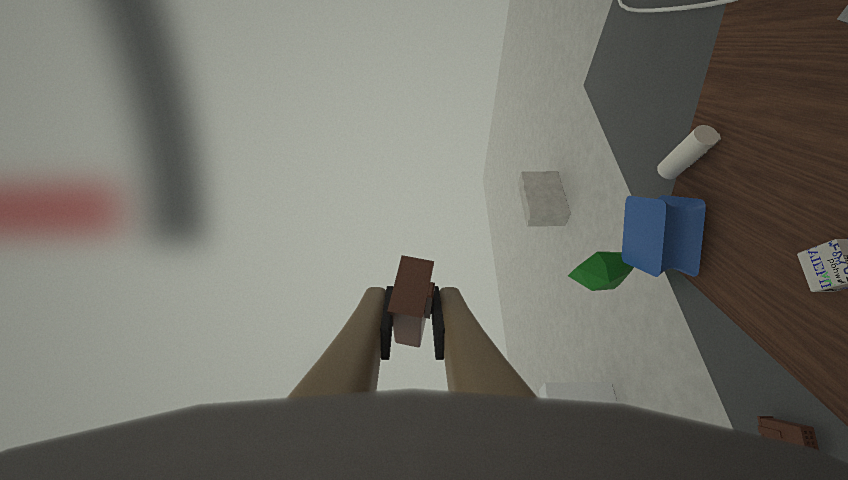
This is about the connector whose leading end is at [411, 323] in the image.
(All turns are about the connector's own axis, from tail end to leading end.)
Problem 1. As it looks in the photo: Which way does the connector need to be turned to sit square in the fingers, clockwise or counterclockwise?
Counterclockwise
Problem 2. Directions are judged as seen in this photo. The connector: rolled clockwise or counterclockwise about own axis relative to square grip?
Clockwise
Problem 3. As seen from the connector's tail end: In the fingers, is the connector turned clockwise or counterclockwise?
Clockwise
